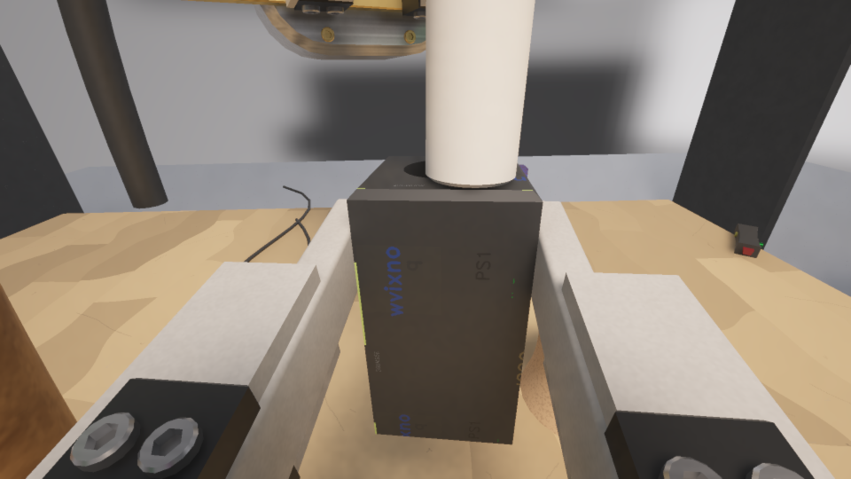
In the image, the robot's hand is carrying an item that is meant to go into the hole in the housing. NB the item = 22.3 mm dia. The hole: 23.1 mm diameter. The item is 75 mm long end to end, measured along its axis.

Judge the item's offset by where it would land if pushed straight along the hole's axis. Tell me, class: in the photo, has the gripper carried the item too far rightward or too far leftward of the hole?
It has carried it too far rightward.
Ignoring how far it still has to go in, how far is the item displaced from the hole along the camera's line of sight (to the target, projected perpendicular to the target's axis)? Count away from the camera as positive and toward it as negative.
-12 mm
